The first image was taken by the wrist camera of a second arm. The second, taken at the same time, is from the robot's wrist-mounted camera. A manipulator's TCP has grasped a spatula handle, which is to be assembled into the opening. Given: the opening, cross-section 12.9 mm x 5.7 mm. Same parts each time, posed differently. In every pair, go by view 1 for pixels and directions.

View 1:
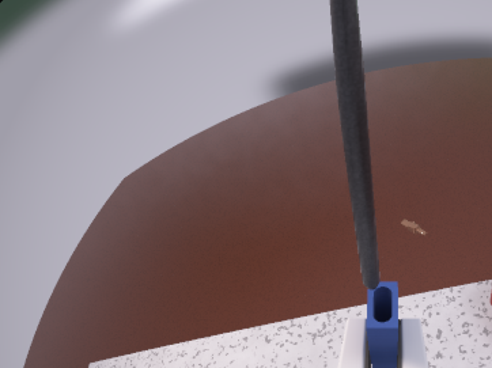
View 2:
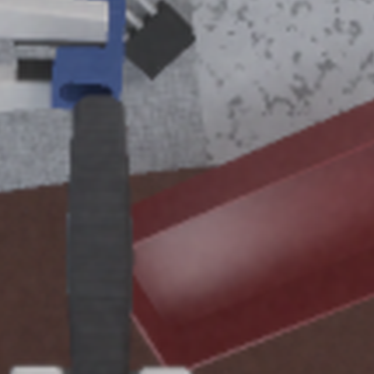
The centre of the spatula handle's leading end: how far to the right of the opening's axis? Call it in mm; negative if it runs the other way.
-3

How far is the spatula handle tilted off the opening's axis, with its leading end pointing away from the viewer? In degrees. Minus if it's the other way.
-3

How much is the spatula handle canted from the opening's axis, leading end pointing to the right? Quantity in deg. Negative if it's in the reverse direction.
+1
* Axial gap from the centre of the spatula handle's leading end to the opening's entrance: 7 mm

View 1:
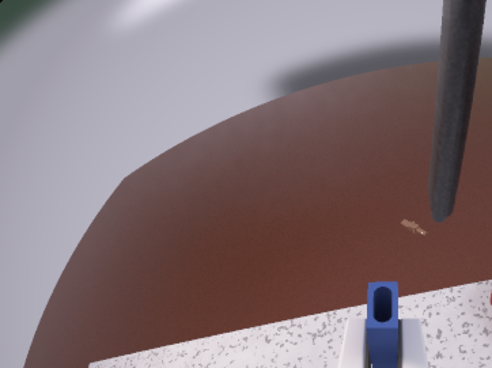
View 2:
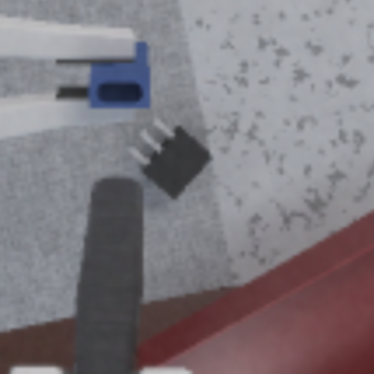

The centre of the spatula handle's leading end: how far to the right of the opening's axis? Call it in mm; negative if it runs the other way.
+12

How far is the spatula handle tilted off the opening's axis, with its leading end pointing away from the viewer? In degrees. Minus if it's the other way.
+1

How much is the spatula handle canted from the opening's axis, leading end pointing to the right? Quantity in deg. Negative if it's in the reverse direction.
0
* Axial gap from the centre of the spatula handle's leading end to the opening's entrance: 36 mm

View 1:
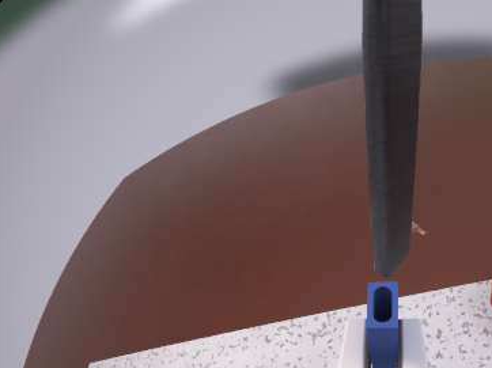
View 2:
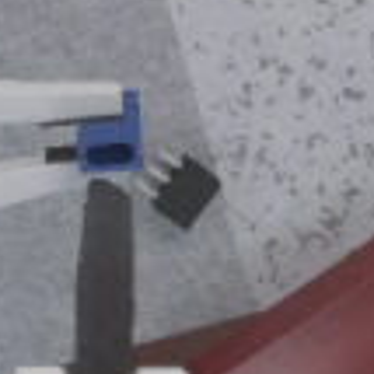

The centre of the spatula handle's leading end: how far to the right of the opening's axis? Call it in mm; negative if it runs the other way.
+3

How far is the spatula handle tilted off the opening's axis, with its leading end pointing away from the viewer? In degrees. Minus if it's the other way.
0

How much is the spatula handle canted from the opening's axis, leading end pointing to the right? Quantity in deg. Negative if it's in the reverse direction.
0
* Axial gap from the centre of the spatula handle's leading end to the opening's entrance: 16 mm

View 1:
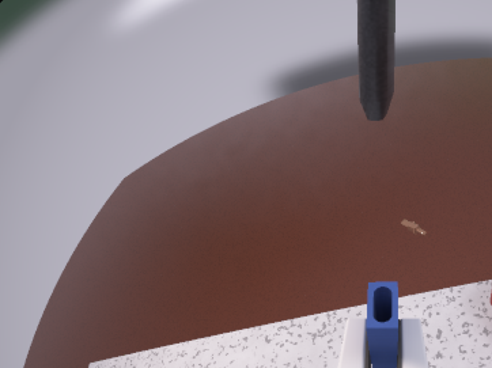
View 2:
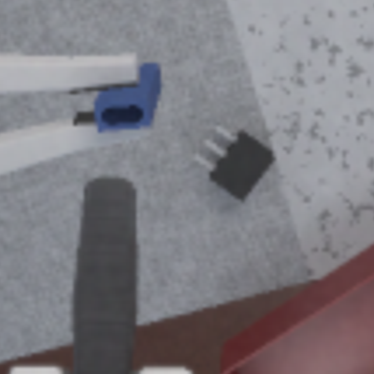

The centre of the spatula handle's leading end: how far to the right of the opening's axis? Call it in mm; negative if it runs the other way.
0

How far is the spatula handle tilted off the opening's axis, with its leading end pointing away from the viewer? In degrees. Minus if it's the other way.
-6

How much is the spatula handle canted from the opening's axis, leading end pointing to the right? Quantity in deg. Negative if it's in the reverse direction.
-1
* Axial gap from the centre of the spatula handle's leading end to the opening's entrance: 56 mm

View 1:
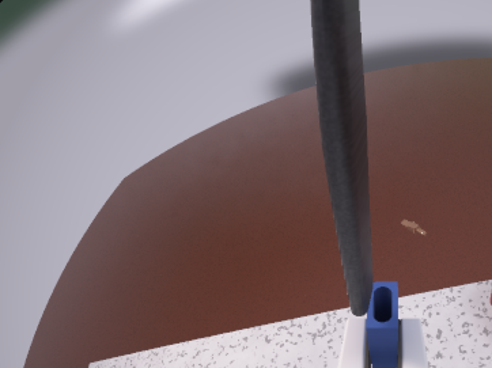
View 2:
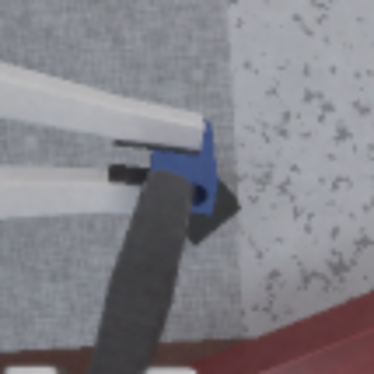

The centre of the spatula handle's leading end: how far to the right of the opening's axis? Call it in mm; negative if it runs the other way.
-6

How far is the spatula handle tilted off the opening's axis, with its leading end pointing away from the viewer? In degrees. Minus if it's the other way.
+5

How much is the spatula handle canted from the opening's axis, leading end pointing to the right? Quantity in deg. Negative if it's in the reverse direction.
-1
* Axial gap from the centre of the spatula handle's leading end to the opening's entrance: 5 mm
